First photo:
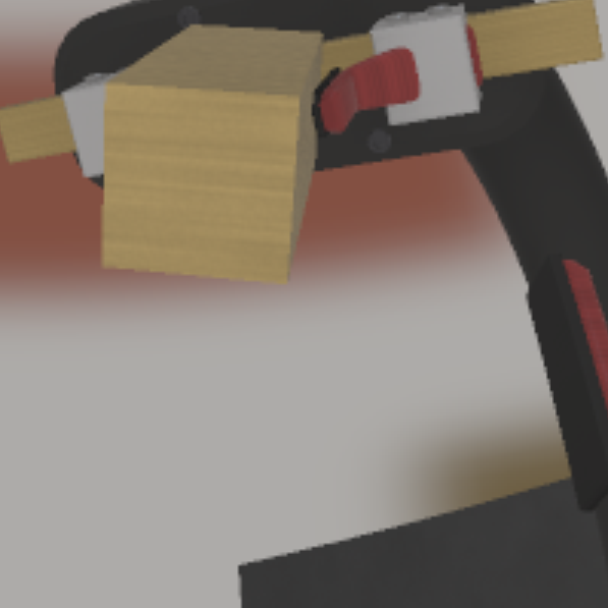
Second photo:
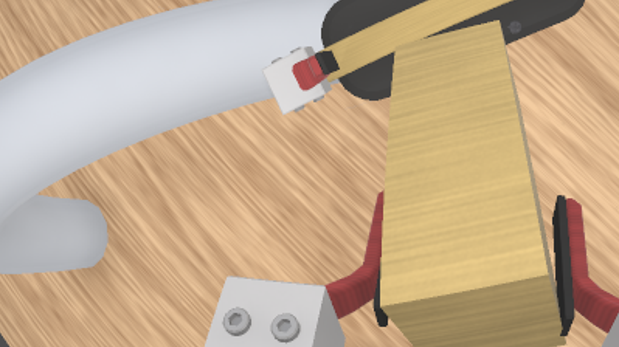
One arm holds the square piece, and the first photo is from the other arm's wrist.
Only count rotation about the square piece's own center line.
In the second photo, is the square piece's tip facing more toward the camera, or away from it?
Away

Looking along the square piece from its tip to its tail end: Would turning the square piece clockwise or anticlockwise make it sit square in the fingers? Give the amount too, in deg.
Anticlockwise, 16°
